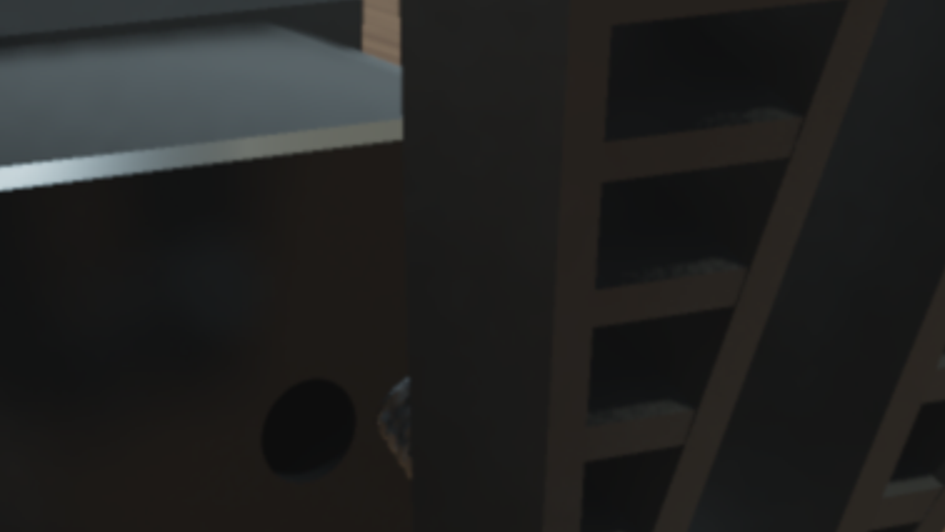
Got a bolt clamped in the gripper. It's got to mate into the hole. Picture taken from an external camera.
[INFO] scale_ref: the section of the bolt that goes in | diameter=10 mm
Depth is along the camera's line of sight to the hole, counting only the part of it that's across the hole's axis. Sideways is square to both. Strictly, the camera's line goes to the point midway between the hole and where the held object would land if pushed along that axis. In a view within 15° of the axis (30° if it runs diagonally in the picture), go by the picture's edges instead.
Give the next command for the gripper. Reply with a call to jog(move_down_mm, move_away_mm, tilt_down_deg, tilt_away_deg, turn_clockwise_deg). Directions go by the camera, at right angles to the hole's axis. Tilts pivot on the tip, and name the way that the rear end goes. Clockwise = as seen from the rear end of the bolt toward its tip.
jog(7.8, 4.5, -24, -19, 0)
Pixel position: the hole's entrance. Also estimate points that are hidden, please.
[308, 430]
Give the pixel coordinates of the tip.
[423, 397]
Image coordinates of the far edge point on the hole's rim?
[347, 452]
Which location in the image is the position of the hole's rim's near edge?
[269, 409]
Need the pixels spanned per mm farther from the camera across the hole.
8.5
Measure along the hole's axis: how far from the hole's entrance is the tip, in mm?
18 mm
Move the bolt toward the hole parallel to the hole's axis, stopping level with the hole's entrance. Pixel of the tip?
[316, 340]
